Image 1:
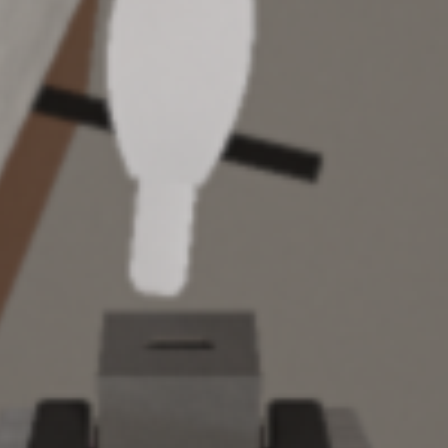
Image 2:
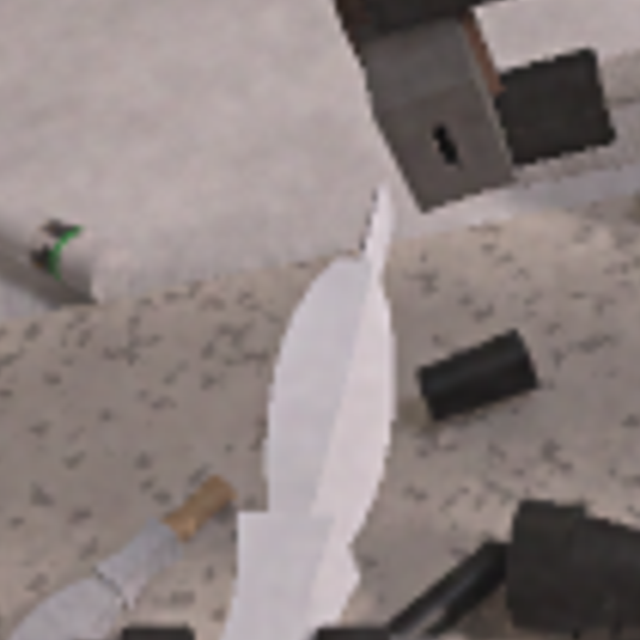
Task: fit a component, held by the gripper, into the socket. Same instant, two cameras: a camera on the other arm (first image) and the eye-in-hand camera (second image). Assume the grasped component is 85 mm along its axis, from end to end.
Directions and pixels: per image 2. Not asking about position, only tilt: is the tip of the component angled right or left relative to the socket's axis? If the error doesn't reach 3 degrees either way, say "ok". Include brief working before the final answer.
Tip at (386, 193)
50 mm back along its center line: (291, 581)
If it were straight, that would be at (467, 587)
The difference has a component of 170.3 px left
At about 10.97 px/mm, that's 170.3 / 10.97 = 15.5 mm
Its tail end leans asin(15.5 / 50) = 18° that way, so its tip points right
Final answer: Right
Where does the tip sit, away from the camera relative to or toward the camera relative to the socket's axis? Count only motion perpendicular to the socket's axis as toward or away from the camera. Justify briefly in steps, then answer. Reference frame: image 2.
Image 2: tip at (386, 193), socket at (446, 149)
Image 1: tip at (156, 293), socket at (179, 342)
Let g be the gap along the axis, d the offset away from image 2's camera, and s the offset to the right in image 2
s ≈ -7.8 mm
In image 2 it looks 3.3 mm out along the axis: 0.71 g + 0.7 d + 0.02 s = 3.3
In image 1 it looks -2.8 mm across the axis (right is positive): -0.99 d - 0.16 s = -2.8
Solving: g = 0.8 mm, d = 4.1 mm
Final answer: Away
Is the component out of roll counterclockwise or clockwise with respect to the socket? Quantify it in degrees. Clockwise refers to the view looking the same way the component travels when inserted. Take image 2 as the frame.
Clockwise, 7 degrees
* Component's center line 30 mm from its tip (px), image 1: (181, 44)
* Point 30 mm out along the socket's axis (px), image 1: (179, 99)
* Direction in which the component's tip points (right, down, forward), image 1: [-0.10, 0.99, 0.07]
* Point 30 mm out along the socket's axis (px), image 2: (500, 359)
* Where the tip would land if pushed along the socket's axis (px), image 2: (385, 188)
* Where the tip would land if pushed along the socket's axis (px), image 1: (156, 299)
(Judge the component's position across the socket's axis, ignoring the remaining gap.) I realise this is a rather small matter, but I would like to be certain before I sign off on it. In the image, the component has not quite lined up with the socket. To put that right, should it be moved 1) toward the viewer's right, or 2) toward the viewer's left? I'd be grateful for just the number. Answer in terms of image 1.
1
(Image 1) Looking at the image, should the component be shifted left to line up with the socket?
No
